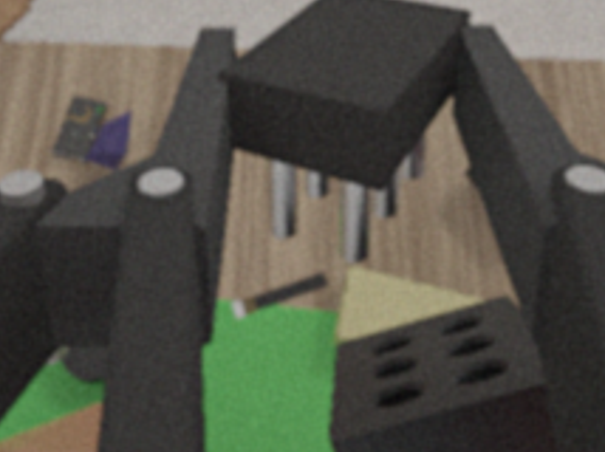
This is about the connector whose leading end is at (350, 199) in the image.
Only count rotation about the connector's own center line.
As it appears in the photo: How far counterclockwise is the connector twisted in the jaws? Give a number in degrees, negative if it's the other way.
-28

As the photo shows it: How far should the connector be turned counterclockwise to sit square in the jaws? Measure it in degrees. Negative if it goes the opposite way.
28

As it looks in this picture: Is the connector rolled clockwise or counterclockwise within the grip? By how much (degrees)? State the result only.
Clockwise, 28°

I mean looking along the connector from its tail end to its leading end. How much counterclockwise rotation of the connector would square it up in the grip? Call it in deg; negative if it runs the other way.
28

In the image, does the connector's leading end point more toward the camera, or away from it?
Away
